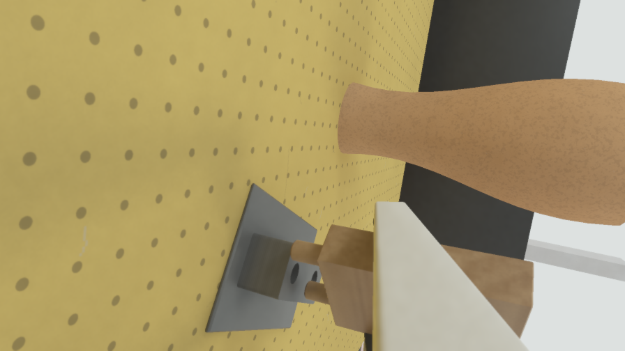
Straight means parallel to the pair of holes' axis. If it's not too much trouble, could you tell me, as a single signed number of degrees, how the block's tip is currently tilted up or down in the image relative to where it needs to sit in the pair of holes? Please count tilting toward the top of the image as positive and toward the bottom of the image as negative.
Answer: -2°

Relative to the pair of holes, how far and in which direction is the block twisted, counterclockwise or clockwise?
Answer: It's twisted 26° clockwise.

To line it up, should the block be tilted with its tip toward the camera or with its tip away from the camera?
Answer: Tilt it 2° with its tip toward the camera.

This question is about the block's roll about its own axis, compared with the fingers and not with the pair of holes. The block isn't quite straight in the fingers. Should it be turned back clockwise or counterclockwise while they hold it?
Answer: It should be turned back clockwise, 25 degrees.

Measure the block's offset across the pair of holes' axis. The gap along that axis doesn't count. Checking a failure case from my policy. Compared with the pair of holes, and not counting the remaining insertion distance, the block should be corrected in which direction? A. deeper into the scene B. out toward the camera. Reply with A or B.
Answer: A

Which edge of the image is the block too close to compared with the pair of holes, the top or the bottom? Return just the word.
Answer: top

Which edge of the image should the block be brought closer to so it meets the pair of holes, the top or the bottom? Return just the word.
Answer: bottom
